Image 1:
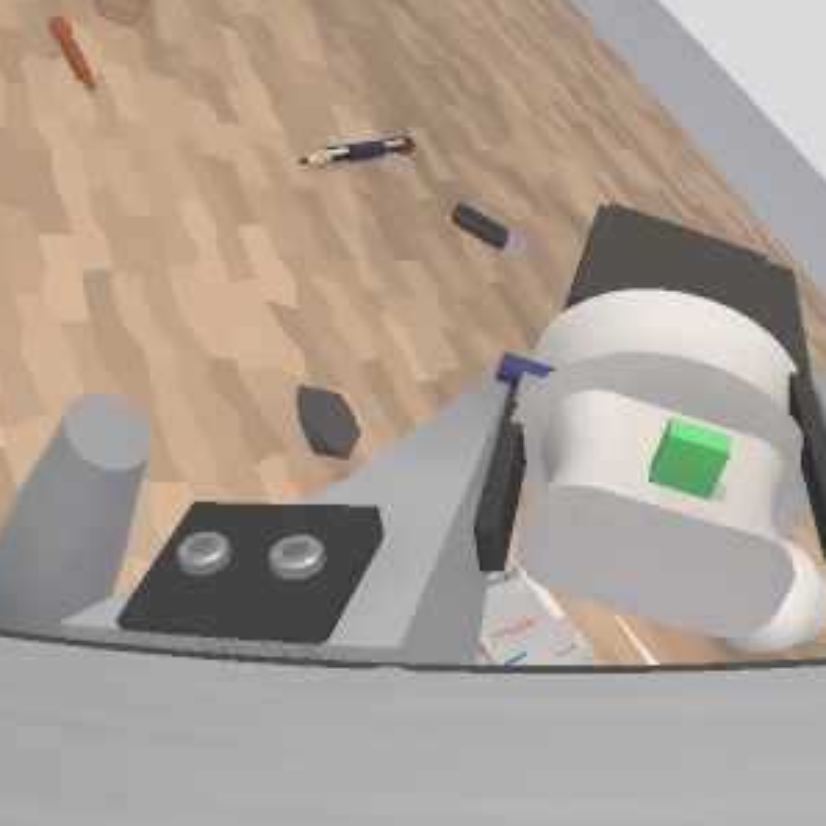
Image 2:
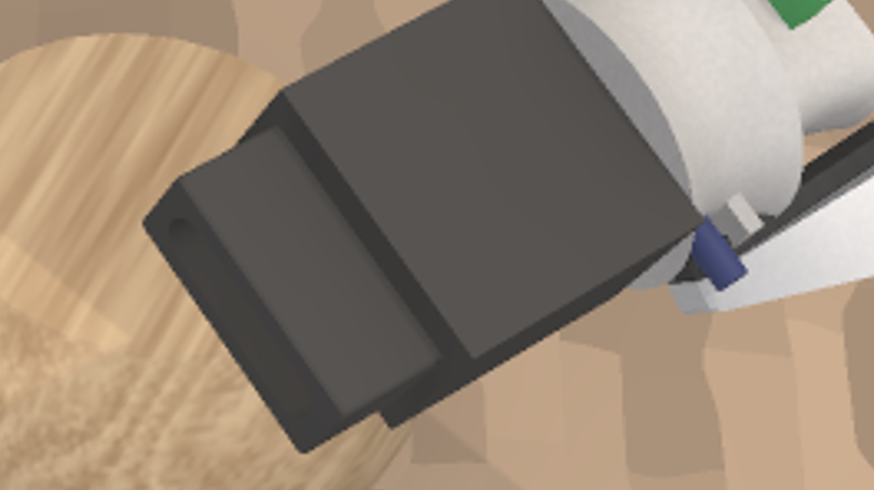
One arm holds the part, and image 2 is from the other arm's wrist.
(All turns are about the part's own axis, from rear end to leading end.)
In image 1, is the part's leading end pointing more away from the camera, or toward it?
Away

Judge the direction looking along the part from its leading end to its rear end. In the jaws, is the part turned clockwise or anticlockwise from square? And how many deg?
20° anticlockwise

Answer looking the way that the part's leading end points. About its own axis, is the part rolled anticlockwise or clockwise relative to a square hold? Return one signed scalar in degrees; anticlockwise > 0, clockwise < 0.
-20
